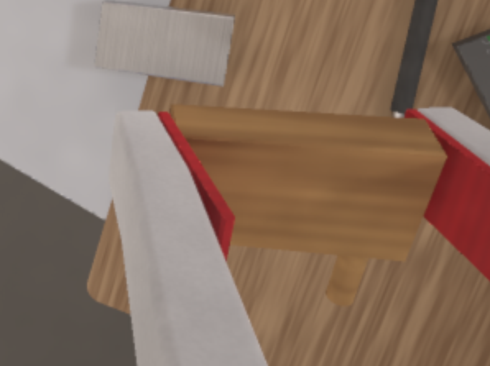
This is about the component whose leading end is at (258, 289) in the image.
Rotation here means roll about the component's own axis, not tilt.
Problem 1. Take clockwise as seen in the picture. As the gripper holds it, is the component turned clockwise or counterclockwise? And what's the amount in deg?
clockwise, 11.9°
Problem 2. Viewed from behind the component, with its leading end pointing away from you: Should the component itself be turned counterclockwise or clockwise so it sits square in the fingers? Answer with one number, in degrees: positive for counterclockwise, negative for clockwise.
11.9
